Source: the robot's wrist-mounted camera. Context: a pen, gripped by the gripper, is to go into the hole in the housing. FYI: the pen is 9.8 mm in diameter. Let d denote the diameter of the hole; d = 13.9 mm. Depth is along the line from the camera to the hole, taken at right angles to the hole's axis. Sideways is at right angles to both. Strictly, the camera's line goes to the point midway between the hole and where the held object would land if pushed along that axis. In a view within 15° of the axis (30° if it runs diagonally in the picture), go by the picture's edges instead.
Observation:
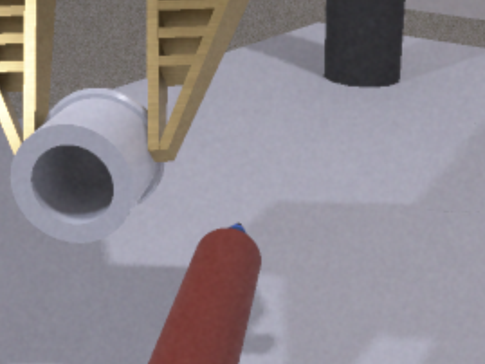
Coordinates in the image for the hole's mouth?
(72, 185)
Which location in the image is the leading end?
(238, 225)
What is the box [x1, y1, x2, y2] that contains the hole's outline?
[31, 144, 113, 224]
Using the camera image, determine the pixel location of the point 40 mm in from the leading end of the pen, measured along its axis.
(205, 331)
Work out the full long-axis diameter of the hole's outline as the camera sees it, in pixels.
86 px
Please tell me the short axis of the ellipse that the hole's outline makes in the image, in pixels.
75 px
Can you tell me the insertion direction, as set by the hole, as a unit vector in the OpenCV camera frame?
[-0.01, -0.43, 0.90]
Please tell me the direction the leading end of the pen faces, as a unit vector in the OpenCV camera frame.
[-0.01, -0.43, 0.90]
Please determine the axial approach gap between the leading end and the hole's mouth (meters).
0.011 m
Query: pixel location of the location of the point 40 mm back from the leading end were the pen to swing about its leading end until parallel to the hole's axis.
(205, 331)
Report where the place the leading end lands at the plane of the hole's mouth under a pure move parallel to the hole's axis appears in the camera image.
(245, 204)
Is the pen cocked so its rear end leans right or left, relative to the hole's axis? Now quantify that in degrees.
0°
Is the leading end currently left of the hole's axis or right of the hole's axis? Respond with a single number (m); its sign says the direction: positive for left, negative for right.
-0.026
